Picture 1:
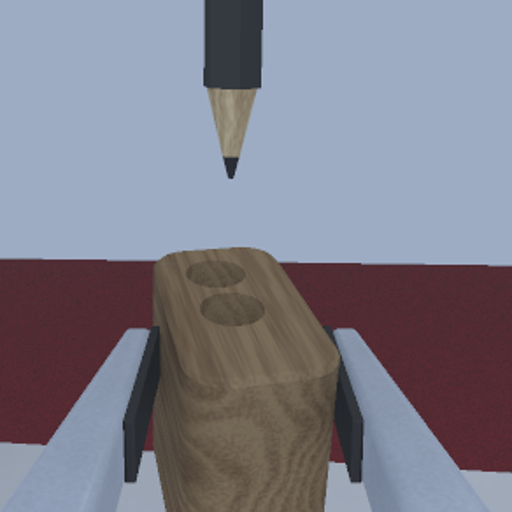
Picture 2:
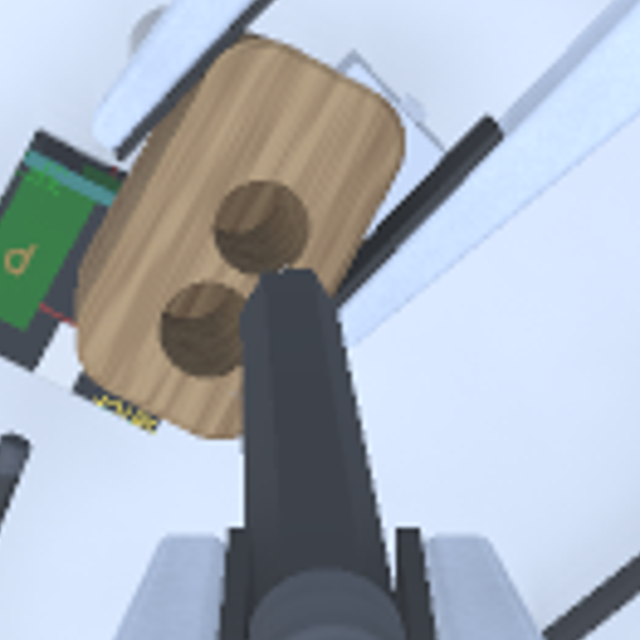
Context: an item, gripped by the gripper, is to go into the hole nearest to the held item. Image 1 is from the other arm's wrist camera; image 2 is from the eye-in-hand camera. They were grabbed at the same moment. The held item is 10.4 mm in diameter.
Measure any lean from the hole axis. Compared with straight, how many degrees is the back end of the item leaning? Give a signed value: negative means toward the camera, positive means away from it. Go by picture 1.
+7.5°
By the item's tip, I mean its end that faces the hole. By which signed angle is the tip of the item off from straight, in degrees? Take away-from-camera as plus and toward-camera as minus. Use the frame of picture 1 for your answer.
-7.5°
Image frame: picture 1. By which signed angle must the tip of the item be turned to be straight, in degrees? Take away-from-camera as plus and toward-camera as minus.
+7.5°
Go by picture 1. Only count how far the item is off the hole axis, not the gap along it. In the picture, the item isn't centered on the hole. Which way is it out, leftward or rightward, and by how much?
Leftward, 1.2 mm
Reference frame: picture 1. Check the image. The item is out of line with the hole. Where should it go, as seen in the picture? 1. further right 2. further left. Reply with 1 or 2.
1
